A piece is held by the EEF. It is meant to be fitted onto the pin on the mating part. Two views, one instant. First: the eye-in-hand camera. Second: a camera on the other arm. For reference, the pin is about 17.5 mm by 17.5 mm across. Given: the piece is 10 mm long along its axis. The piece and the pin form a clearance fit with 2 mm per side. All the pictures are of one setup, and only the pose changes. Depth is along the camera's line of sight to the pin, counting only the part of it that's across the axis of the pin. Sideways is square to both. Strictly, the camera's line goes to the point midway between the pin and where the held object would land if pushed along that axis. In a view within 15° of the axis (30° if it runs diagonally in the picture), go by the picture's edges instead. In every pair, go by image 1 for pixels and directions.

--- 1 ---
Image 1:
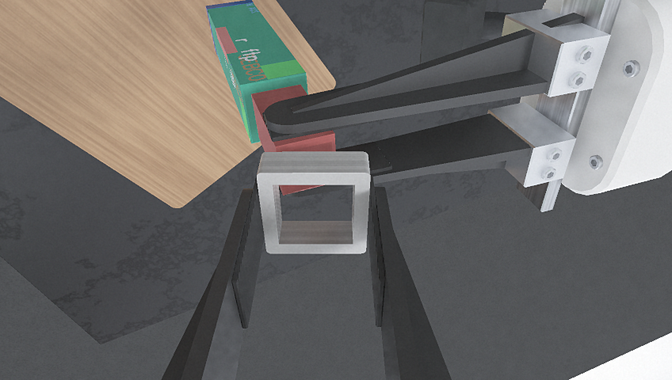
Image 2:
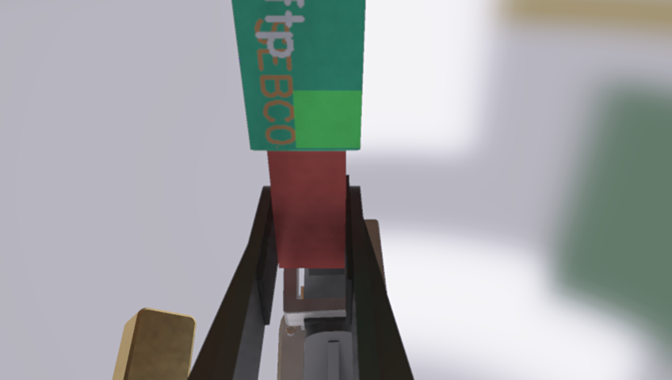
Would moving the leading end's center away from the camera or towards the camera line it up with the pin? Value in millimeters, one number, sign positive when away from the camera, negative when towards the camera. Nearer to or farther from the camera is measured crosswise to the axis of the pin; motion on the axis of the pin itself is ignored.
-5.6
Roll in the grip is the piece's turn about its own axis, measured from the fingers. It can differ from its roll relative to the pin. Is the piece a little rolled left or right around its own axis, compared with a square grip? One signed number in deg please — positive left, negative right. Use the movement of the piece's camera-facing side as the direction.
-1
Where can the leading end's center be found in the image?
[316, 193]

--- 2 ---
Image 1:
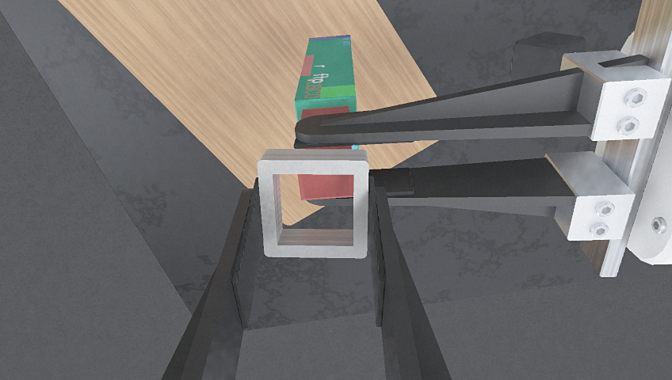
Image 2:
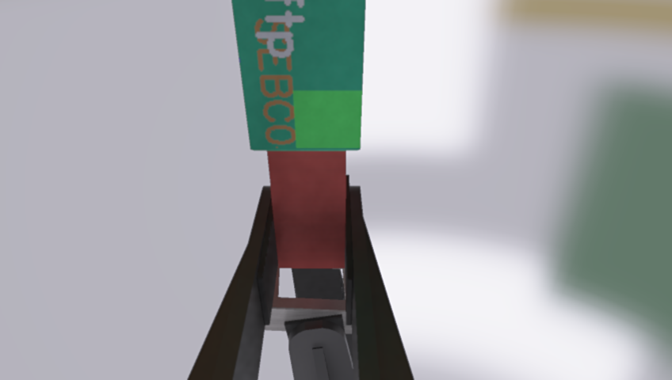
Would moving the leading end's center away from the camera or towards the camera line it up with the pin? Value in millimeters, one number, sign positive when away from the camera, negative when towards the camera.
-0.6
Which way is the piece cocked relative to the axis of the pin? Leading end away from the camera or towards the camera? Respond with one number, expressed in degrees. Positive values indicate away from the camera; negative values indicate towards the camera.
9
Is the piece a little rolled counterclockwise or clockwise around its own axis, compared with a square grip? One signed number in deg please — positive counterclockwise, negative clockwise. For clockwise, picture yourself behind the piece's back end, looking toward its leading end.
0
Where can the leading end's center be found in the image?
[317, 196]

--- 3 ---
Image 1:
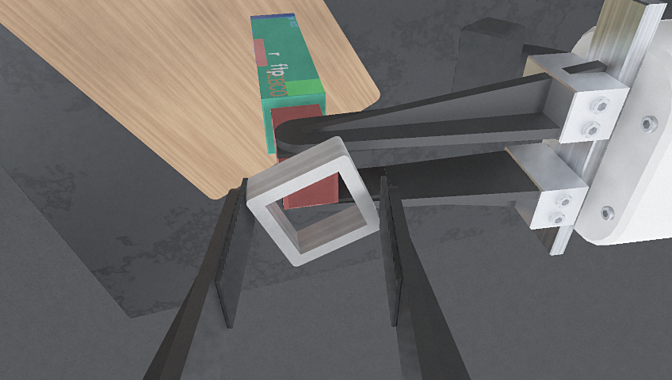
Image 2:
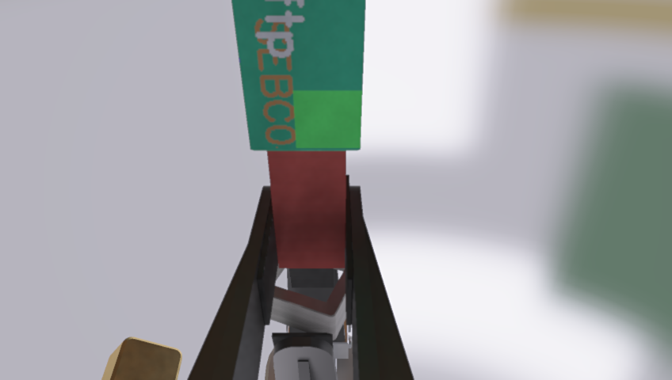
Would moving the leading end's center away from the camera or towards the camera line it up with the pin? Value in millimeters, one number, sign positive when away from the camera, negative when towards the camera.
1.9
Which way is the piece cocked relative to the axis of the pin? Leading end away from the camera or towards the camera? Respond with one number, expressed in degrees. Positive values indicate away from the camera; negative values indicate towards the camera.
0
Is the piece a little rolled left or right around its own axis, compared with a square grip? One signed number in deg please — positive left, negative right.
23
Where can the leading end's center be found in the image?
[313, 193]

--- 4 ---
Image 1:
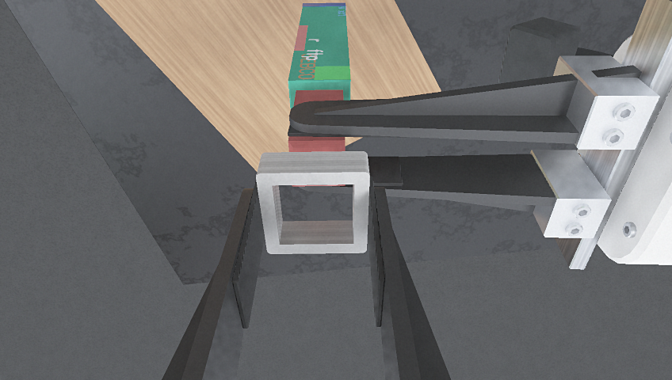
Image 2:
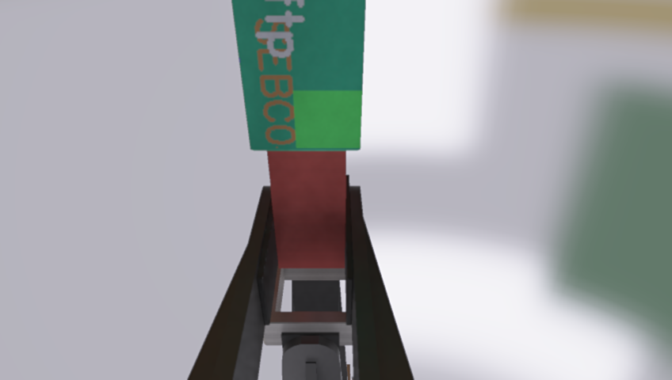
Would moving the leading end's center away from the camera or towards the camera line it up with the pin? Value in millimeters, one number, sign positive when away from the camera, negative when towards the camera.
0.0
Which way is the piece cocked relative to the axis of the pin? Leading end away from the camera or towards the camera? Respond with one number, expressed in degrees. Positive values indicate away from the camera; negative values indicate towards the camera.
0
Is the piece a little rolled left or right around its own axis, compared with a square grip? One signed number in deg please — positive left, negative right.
0
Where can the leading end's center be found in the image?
[316, 193]

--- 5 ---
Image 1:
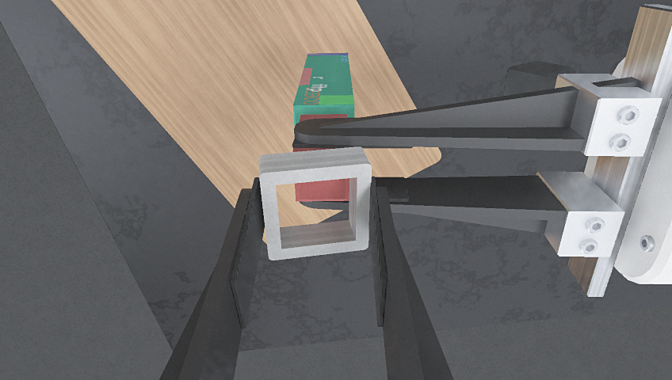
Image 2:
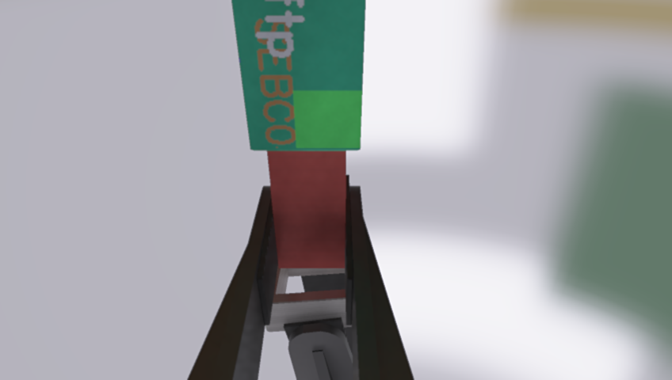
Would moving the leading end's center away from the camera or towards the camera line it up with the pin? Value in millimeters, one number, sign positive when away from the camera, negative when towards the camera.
-0.5
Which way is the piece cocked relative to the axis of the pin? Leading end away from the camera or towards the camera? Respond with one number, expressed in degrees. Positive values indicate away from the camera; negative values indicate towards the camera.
-4
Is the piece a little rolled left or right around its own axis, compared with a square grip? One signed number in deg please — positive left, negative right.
0
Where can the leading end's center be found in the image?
[313, 194]
